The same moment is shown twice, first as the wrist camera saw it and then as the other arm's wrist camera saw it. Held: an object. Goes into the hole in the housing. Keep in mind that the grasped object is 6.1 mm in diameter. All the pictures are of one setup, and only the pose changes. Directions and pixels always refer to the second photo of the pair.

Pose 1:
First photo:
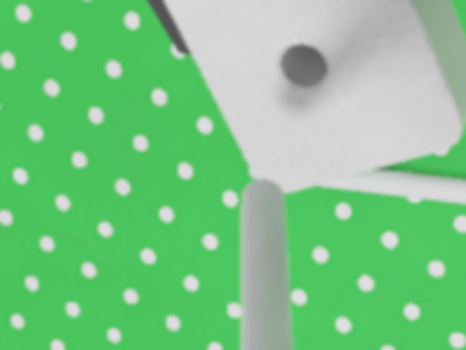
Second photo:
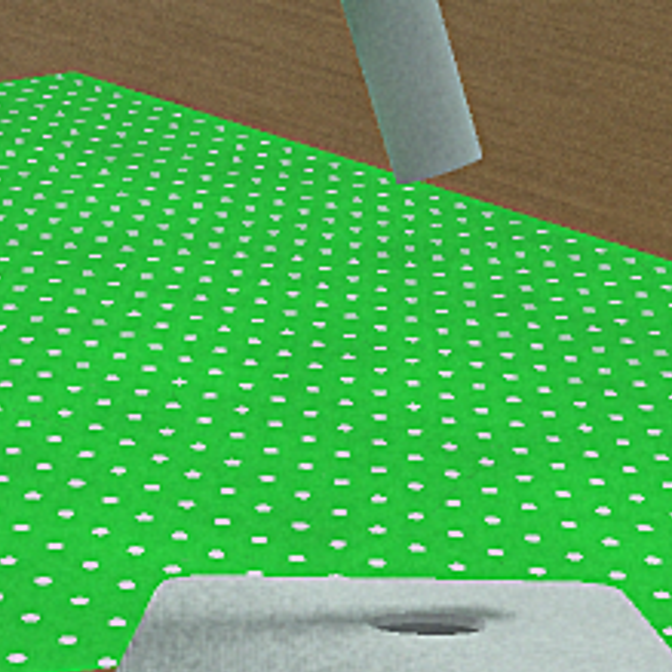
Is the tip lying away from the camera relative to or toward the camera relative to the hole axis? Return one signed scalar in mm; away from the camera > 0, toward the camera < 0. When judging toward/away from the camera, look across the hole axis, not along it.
3.5
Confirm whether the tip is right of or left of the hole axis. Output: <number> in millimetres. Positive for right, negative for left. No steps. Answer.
-0.1
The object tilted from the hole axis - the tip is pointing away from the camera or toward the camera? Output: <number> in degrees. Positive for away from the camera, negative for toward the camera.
8
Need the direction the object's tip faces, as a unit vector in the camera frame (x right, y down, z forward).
[0.30, 0.89, 0.34]

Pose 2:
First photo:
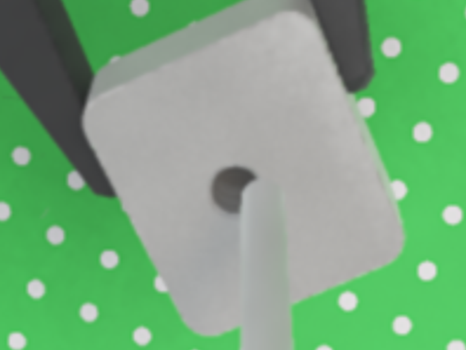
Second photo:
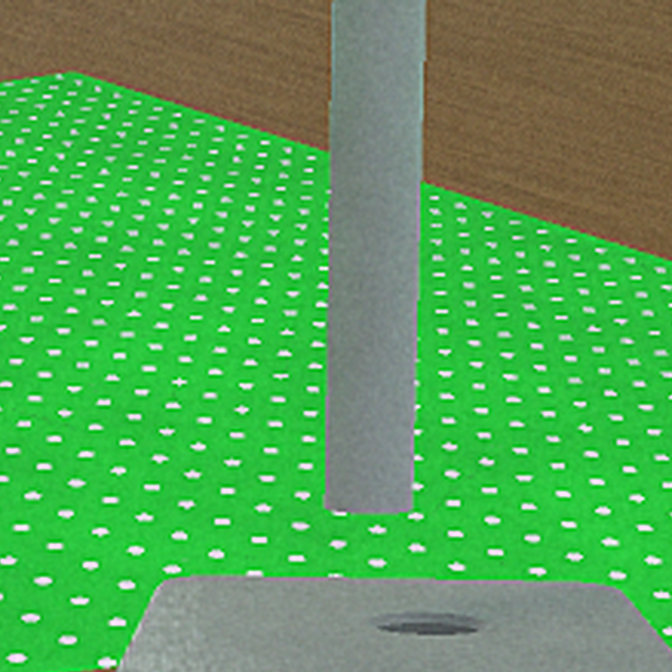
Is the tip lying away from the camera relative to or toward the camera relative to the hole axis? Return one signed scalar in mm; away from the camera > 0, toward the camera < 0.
-0.1
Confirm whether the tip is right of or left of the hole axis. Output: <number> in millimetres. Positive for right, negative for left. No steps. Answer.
-4.3
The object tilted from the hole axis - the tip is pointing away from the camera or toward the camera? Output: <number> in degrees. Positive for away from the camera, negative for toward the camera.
0
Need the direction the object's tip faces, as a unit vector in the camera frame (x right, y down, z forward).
[-0.02, 0.97, 0.23]

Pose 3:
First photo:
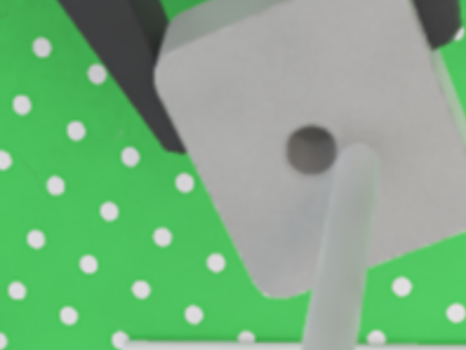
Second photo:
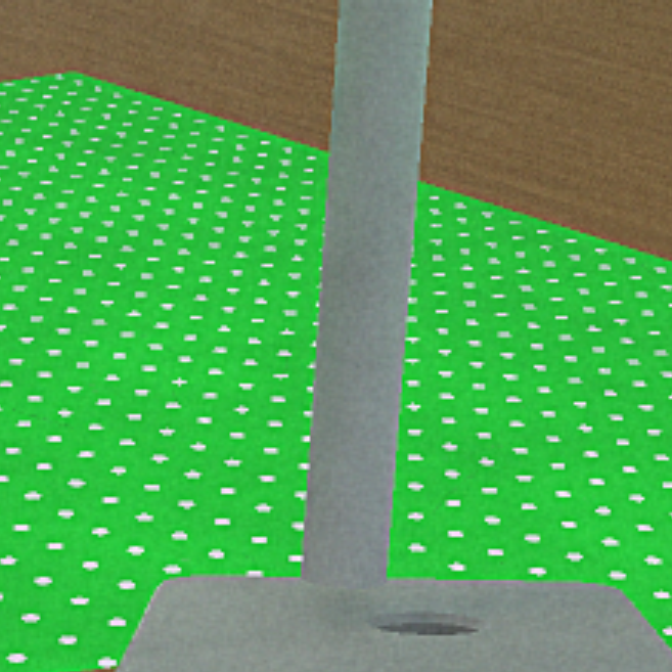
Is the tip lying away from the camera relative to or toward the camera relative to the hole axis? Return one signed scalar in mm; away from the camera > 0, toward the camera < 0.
3.1
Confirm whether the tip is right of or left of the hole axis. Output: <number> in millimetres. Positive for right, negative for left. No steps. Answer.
-6.0
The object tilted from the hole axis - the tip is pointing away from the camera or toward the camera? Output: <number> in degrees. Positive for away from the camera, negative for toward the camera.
2
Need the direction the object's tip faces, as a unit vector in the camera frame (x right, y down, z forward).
[-0.08, 0.96, 0.27]

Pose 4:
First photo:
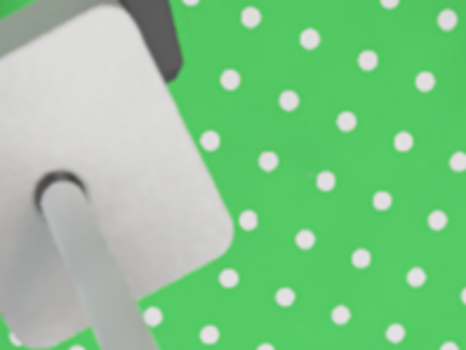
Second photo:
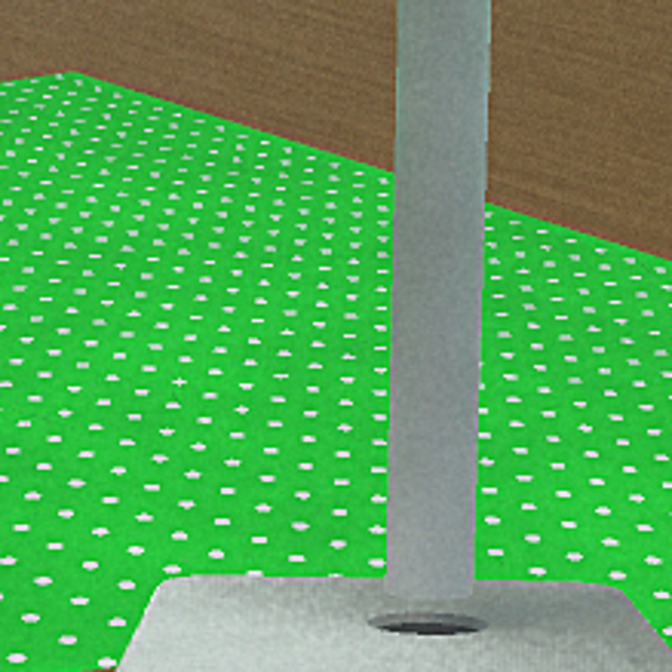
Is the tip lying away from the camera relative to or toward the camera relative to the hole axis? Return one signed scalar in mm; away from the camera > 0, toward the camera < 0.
0.0
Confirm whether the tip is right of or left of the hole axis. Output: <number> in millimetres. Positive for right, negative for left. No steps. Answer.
0.0
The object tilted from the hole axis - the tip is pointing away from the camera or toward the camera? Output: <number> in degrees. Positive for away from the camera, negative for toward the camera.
0
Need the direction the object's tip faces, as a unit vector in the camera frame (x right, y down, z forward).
[-0.02, 0.97, 0.23]

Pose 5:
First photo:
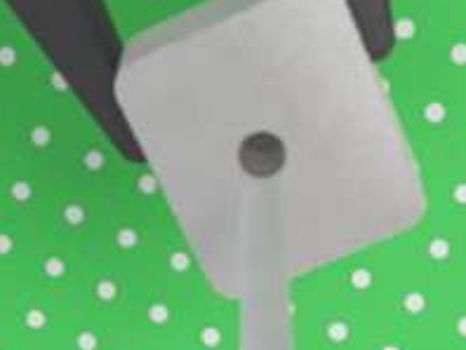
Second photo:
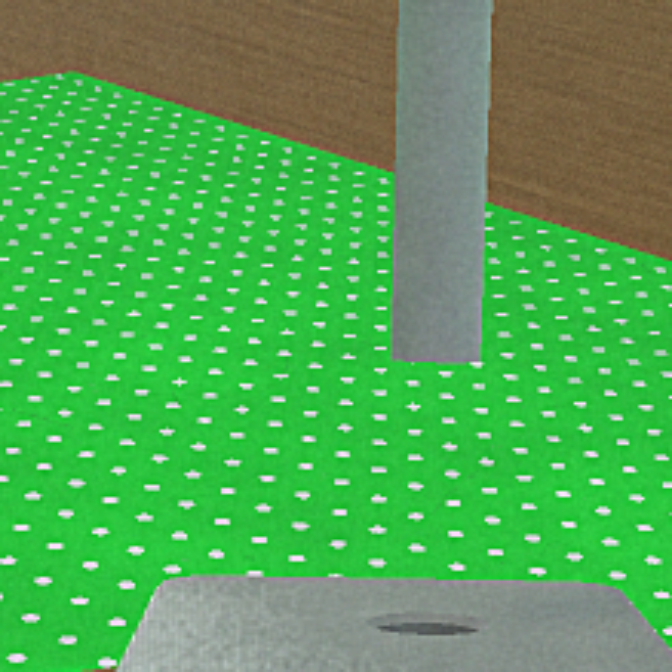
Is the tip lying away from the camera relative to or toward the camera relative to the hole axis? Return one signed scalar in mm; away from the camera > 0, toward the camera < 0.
0.0
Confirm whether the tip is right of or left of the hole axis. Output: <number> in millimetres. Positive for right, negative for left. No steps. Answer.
0.0
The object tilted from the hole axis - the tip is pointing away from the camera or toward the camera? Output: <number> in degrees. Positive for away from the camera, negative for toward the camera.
0
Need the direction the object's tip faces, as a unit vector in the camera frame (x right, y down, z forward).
[-0.02, 0.97, 0.23]
